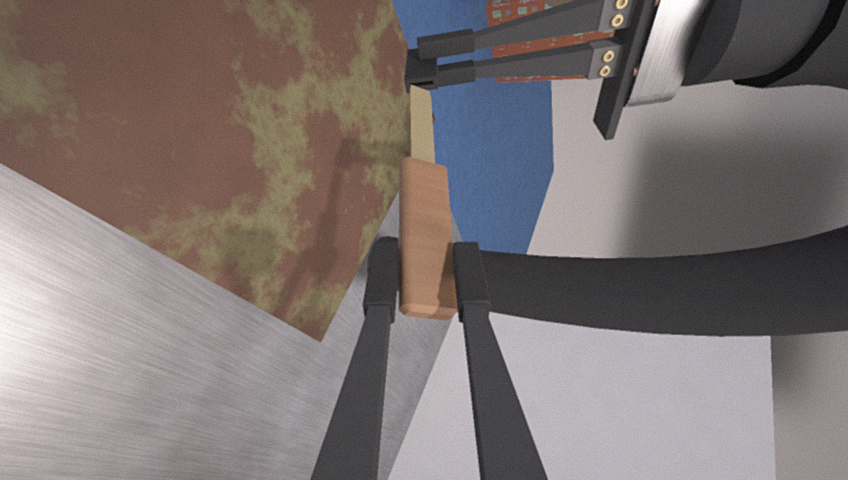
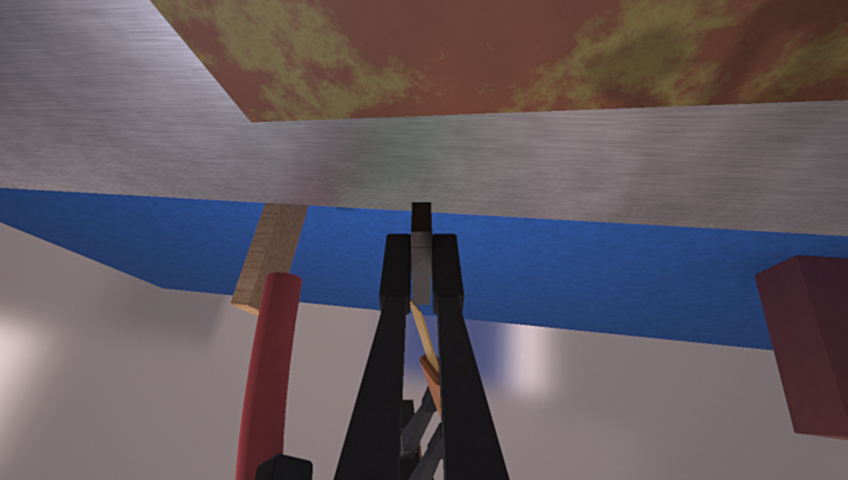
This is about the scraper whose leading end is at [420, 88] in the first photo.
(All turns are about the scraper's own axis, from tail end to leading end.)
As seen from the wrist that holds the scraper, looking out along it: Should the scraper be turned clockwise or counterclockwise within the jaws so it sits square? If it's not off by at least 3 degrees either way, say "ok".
Counterclockwise

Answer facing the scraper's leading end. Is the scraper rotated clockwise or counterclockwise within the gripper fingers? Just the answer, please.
Counterclockwise
